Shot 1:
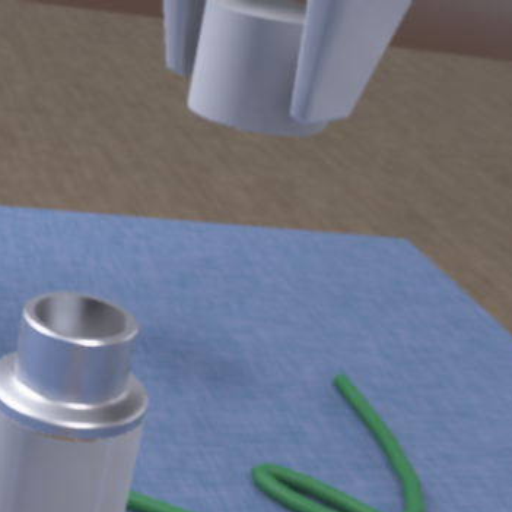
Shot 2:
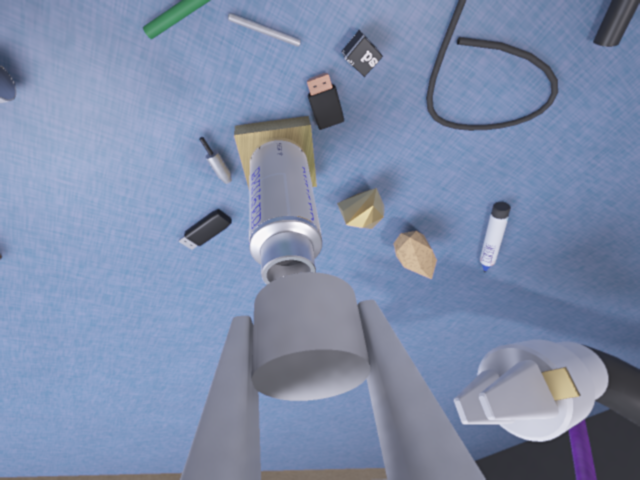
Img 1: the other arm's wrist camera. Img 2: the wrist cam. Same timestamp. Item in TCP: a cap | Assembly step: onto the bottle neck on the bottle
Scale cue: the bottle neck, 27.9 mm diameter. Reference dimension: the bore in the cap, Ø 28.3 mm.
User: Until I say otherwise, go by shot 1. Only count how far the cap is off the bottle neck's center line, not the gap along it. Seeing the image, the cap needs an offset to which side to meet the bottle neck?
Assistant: The left

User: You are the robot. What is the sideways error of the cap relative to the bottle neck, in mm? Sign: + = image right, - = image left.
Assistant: +31 mm

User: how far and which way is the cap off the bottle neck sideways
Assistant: 31 mm right

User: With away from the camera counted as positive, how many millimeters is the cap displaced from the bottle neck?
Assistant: 29 mm

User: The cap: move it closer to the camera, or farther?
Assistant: Closer
